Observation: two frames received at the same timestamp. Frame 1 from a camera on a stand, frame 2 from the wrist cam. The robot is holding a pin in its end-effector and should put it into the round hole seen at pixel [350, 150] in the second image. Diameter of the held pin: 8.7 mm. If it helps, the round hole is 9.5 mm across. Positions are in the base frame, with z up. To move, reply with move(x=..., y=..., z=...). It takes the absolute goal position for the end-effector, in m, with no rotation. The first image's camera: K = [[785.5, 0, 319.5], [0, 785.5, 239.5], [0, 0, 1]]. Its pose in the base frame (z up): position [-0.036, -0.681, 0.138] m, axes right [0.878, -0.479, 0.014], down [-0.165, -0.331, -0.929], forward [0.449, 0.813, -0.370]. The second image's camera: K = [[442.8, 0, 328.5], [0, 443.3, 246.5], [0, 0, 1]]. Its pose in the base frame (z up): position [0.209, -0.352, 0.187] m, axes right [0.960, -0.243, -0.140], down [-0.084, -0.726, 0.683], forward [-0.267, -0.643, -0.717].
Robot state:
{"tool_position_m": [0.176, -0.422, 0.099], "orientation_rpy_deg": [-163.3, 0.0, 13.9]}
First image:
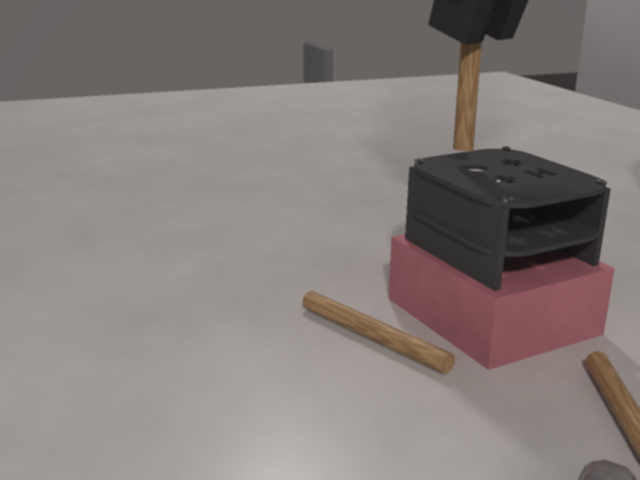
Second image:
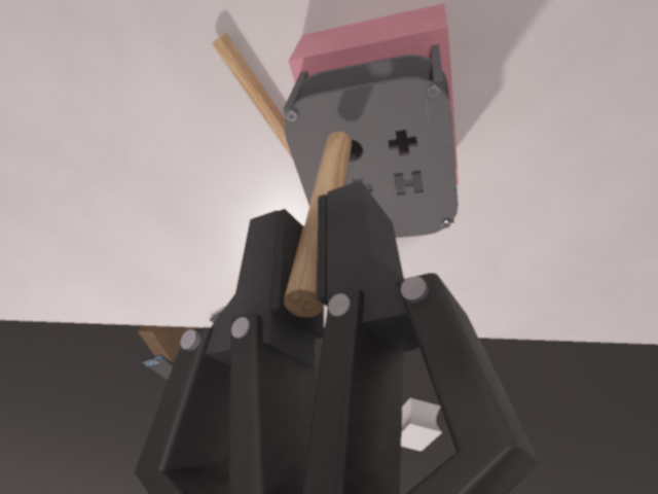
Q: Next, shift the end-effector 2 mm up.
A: move(x=0.176, y=-0.422, z=0.101)
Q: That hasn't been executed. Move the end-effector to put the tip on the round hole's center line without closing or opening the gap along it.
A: move(x=0.178, y=-0.429, z=0.099)
